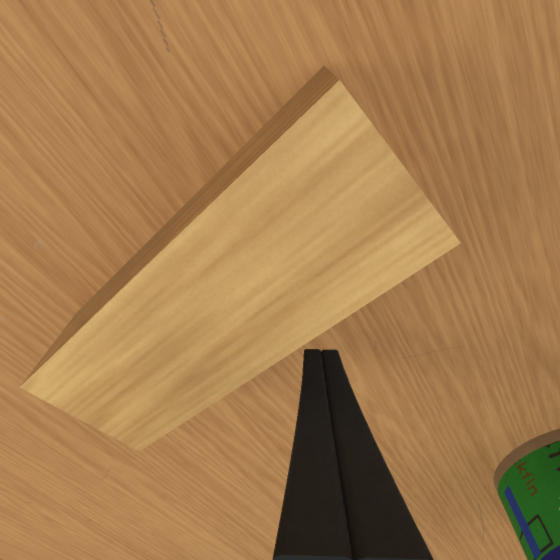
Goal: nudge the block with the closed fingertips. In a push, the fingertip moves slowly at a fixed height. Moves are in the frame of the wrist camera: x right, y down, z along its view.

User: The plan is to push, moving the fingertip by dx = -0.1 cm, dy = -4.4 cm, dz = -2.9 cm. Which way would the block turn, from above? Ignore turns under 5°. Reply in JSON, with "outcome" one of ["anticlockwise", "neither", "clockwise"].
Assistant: {"outcome": "anticlockwise"}

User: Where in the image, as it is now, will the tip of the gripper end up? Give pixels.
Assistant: (328, 219)

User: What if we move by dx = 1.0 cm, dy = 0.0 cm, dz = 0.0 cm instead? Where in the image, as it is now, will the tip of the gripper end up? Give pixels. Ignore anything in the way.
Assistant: (347, 360)
